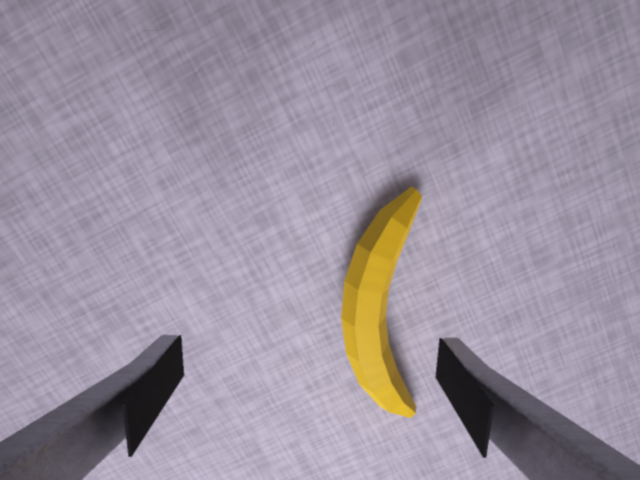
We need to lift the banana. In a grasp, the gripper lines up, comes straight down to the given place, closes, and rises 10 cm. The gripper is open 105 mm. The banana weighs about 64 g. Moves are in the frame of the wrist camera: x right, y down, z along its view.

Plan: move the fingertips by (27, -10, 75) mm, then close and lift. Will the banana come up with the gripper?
Yes

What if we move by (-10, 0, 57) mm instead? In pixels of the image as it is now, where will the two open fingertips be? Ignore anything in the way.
(208, 320) and (385, 322)

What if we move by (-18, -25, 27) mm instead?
(170, 285) and (381, 288)
